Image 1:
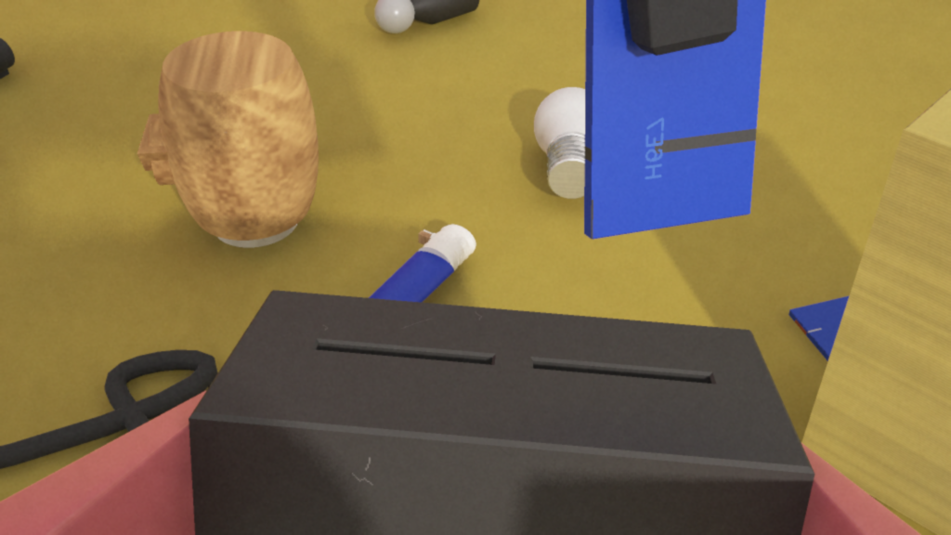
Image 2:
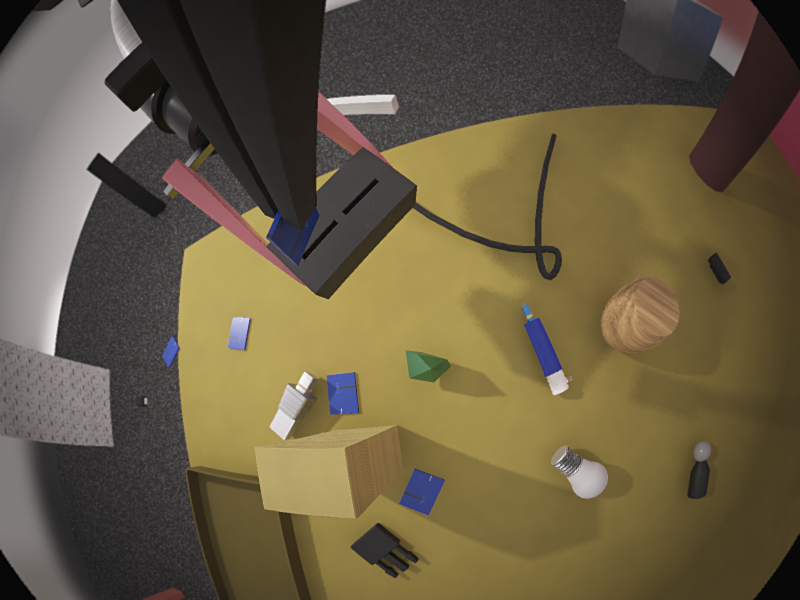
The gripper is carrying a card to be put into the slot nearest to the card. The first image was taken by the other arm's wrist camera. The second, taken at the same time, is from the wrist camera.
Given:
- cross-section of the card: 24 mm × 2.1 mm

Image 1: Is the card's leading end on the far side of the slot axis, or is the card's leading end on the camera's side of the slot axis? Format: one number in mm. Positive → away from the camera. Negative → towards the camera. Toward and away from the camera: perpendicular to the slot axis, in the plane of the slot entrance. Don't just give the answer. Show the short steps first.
Image 1: leading end at (668, 224), slot at (622, 370)
Image 2: leading end at (306, 239), slot at (319, 239)
Let g be the gap along the axis, d the offset away from image 1's camera, and s the offset to the right in image 1
s ≈ 3.5 mm
In image 1 it looks 20.1 mm out along the axis: 0.89 g + 0.46 d - 0.01 s = 20.1
In image 2 it looks 3.8 mm out along the axis: 0.4 g - 0.91 d + 0.07 s = 3.8
Solving: g = 20.1 mm, d = 4.9 mm
Answer: 4.9

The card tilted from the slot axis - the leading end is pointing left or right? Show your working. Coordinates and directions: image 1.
Leading end at (668, 224)
20 mm back along its center line: (675, 75)
If it were straight, that would be at (690, 75)
The difference has a component of 15.0 px left
At about 8.04 px/mm, that's 15.0 / 8.04 = 1.9 mm
Its tail end leans asin(1.9 / 20) = 5° that way, so its leading end points right
Answer: right

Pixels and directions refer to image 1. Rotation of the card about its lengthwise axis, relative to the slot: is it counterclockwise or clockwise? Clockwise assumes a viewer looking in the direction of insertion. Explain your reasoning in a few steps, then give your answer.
Across its leading end, its midline runs from (587, 237) to (745, 212)
Matched to the slot, that would run from (578, 225) to (759, 223)
So it's rolled about 23° counterclockwise
Answer: counterclockwise

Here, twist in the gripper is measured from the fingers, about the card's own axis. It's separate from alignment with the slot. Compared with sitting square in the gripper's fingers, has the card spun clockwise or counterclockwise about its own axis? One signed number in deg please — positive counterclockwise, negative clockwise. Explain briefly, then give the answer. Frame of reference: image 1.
Across its leading end, its midline runs from (587, 237) to (745, 212)
Square in the fingers, that would run from (583, 234) to (750, 215)
So it's rolled about 6° counterclockwise
Answer: 6
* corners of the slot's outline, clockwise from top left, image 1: (533, 358), (710, 373), (712, 382), (533, 367)
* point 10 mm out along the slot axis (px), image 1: (630, 304)
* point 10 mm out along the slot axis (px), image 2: (313, 233)
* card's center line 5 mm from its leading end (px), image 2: (303, 235)
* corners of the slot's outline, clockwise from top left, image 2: (334, 219), (338, 222), (304, 259), (301, 256)
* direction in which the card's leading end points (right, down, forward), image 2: [-0.04, 0.15, 0.99]
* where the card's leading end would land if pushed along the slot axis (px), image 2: (319, 251)
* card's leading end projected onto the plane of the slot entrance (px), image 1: (649, 358)
